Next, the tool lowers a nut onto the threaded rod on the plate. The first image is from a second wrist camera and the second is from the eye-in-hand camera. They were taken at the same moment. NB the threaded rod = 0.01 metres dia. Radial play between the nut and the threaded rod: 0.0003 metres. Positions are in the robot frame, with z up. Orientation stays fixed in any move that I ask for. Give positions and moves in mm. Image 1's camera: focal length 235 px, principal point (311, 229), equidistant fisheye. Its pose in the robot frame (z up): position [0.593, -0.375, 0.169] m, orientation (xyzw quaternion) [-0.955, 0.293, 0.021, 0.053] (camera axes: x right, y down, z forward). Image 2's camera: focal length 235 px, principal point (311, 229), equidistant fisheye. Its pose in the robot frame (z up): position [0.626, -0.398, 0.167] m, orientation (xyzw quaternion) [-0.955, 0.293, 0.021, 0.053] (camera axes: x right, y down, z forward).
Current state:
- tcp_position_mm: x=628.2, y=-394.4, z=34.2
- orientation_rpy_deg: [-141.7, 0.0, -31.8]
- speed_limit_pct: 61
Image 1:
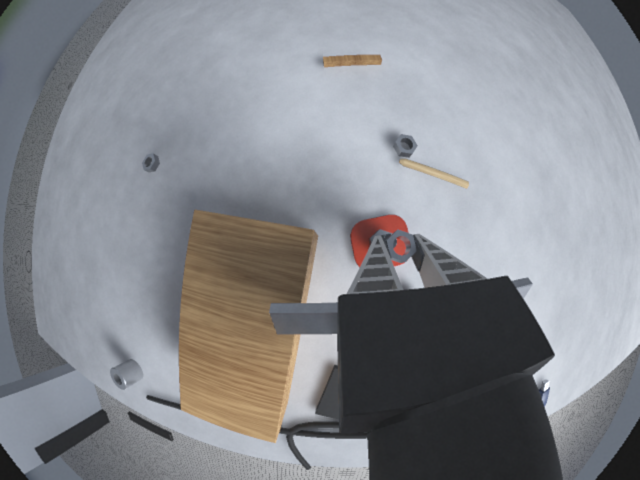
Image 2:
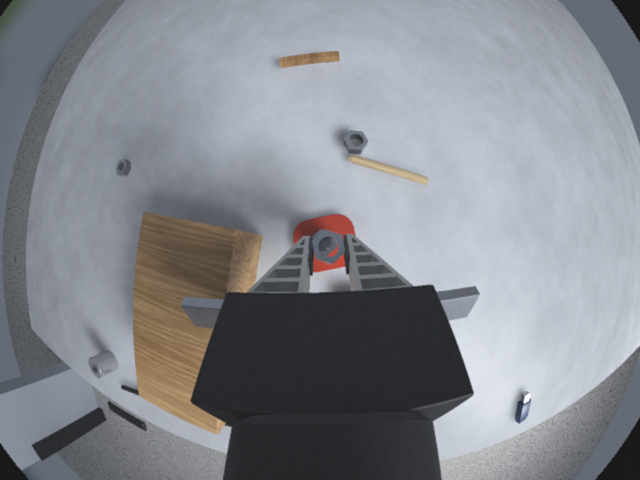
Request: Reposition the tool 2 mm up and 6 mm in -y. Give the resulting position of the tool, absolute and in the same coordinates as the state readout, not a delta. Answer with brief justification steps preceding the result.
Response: Now at x=628.2, y=-394.4, z=34.2
Move by x=0.0, y=-6.0, z=2.0
x: 628.2 + 0.0 = 628.2
y: -394.4 - 6.0 = -400.4
z: 34.2 + 2.0 = 36.2
So: x=628.2, y=-400.4, z=36.2

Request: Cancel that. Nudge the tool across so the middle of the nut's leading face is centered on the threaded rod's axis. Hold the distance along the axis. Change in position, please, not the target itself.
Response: x=-0.5, y=5.0, z=0.0
